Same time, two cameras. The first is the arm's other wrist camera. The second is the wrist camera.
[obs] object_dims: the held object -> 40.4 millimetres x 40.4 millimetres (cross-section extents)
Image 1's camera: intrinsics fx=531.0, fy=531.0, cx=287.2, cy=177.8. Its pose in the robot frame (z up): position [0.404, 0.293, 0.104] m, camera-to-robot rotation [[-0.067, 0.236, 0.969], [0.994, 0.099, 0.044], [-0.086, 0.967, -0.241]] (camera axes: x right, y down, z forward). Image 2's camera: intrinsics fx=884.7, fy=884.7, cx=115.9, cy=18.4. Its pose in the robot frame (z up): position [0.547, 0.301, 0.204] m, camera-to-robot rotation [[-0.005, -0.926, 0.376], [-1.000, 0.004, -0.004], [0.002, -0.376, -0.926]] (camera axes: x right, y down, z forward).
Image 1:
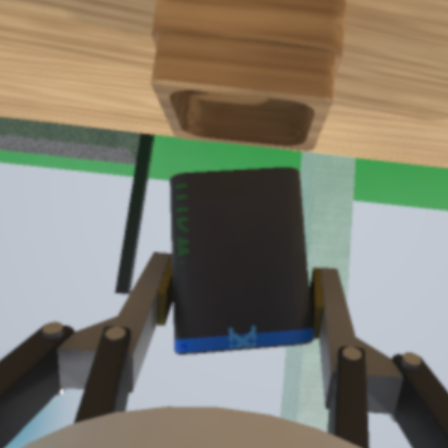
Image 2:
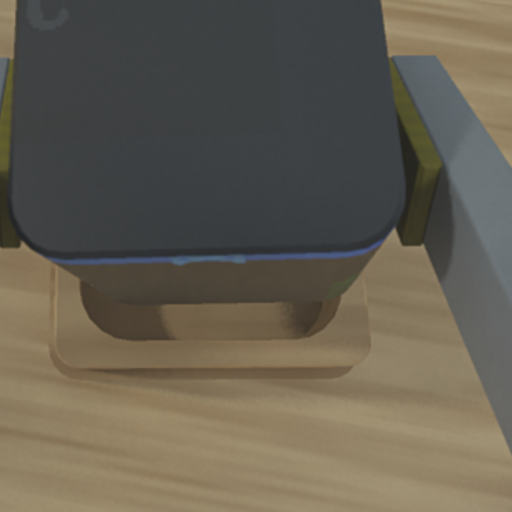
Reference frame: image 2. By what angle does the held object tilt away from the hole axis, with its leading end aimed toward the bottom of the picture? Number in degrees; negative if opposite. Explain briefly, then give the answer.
Leading end at (219, 172)
50 mm back along its center line: (195, 67)
If it were straight, that would be at (270, 72)
The difference has a component of 6.4 px toward the top of the picture
At about 8.77 px/mm, that's 6.4 / 8.77 = 0.7 mm
Its rear end leans asin(0.7 / 50) = 1° that way, so its leading end points toward the bottom of the picture
Answer: 1
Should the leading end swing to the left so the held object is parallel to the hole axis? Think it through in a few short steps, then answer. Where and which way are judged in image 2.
Leading end at (219, 172)
50 mm back along its center line: (195, 67)
If it were straight, that would be at (270, 72)
The difference has a component of 74.3 px to the left
At about 9.24 px/mm, that's 74.3 / 9.24 = 8.0 mm
Its rear end leans asin(8.0 / 50) = 9° that way, so its leading end points to the right
Answer: yes
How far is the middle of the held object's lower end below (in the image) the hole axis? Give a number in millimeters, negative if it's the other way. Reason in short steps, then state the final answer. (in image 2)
Leading end at (219, 172), hole at (206, 205)
Gap along the axis ≈ 21.5 mm
Pushed straight in, it lands at (206, 197)
Its miss has a component of 7.8 px toward the top of the picture
Scale that way ≈ 5.51 px/mm
Offset = 7.8 / 5.51 = 1.4 mm
Answer: -1.4
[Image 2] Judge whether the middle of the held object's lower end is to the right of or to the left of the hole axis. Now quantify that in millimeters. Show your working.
Leading end at (219, 172), hole at (206, 205)
Gap along the axis ≈ 21.5 mm
Pushed straight in, it lands at (206, 197)
Its miss has a component of 0.1 px to the left
Scale that way ≈ 5.48 px/mm
Offset = 0.1 / 5.48 = 0.0 mm
Answer: 0.0 mm
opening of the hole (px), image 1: (243, 121)
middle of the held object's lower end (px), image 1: (236, 183)
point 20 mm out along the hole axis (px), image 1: (237, 177)
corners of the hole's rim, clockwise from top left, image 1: (165, 87), (318, 103), (303, 147), (183, 135)
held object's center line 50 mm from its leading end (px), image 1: (245, 338)
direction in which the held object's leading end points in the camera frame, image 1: [-0.07, -0.97, 0.22]
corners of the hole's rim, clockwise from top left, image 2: (81, 84), (321, 83), (346, 339), (78, 341)
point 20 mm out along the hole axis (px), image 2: (219, 183)
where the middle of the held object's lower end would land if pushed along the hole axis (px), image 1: (243, 122)
